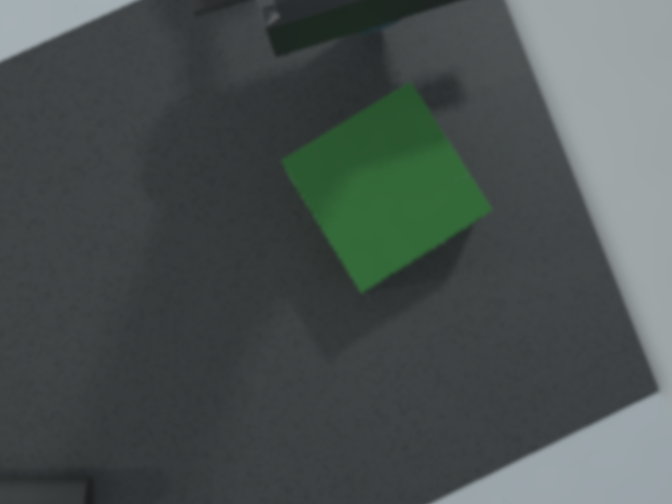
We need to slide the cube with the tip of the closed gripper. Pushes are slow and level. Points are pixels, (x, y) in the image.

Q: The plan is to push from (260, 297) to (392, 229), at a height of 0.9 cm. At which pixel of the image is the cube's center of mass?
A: (384, 193)

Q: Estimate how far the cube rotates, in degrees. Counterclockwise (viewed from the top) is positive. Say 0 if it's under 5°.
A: 25
